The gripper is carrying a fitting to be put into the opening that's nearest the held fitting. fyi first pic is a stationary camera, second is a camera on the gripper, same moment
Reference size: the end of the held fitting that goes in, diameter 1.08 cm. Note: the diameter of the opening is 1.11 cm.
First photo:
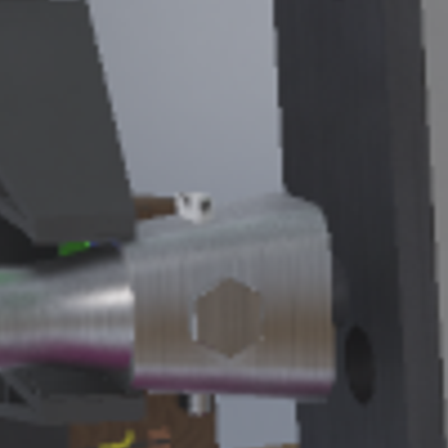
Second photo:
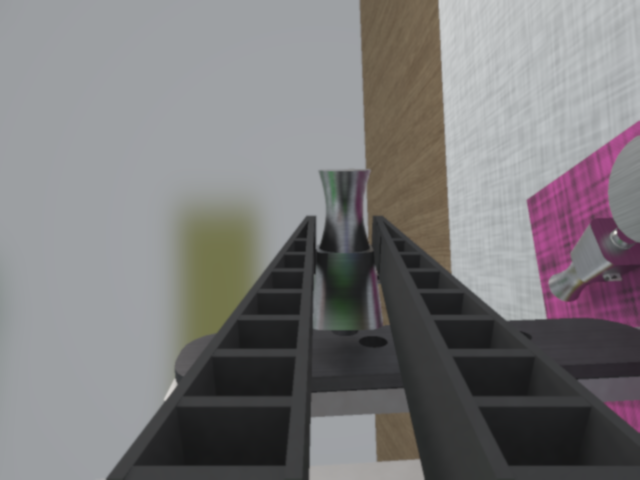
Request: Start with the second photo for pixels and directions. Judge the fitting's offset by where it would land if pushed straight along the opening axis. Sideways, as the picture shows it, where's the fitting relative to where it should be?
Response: Too far left
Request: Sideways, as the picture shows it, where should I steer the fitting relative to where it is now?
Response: Further right
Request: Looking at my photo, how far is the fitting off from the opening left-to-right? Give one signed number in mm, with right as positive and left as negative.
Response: -10.8 mm
